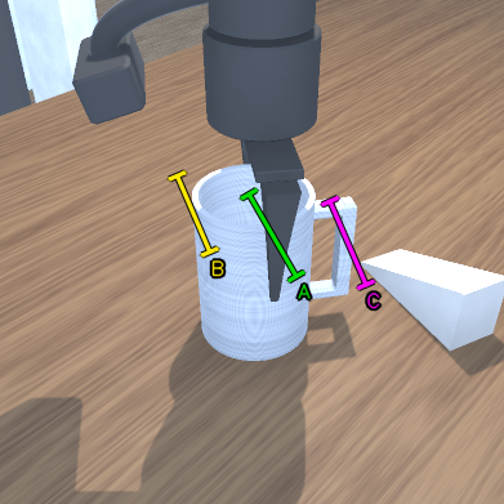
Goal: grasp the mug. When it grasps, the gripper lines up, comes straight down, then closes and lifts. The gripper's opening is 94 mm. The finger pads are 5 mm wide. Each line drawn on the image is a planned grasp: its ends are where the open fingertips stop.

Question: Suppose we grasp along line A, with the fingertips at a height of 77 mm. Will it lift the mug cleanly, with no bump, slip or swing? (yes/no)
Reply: yes
